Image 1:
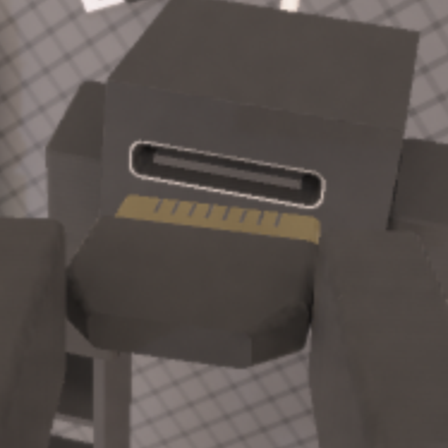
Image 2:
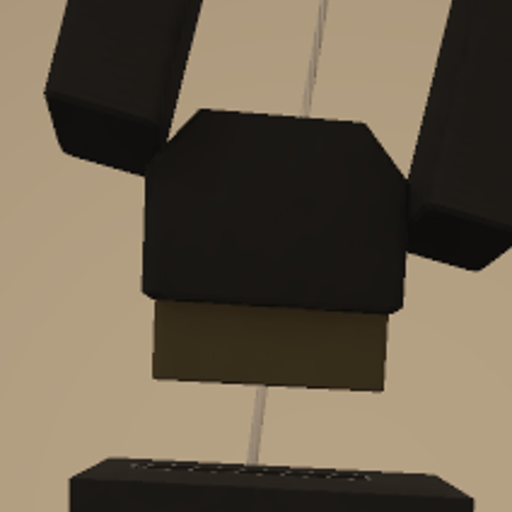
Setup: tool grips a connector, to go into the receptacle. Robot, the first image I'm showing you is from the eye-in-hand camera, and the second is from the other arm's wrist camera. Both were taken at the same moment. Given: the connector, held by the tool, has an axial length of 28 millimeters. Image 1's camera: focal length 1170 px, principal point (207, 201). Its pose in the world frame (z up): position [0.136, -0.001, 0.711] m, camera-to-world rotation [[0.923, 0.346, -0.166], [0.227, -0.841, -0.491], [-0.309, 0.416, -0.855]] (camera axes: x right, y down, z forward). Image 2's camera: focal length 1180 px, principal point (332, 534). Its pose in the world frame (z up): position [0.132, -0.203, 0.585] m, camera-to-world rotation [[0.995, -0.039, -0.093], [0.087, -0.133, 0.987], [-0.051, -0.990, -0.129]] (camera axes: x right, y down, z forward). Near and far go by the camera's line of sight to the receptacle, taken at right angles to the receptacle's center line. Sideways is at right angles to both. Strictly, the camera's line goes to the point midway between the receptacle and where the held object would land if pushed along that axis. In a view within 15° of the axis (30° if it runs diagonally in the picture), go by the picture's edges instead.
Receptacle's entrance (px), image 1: (225, 174)
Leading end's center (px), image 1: (220, 219)
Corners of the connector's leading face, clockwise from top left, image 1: (124, 193), (321, 216), (318, 246), (124, 222)
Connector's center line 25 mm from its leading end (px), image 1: (175, 326)
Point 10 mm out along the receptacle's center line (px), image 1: (210, 208)
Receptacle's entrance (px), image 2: (251, 471)
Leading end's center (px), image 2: (268, 385)
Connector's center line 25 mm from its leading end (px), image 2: (280, 147)
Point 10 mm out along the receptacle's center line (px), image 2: (255, 381)
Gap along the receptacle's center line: 10 mm
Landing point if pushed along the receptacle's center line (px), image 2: (264, 473)
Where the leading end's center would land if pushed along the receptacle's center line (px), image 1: (235, 186)

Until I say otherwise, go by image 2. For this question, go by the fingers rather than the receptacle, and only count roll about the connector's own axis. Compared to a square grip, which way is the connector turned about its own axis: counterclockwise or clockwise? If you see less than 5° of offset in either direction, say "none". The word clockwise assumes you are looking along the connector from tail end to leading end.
none

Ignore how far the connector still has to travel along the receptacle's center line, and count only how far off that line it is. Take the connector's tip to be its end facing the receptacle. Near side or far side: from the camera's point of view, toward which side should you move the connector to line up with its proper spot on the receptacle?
Far side

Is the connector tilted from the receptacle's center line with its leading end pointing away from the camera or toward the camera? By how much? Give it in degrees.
0°

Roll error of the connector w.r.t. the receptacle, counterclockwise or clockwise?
Counterclockwise
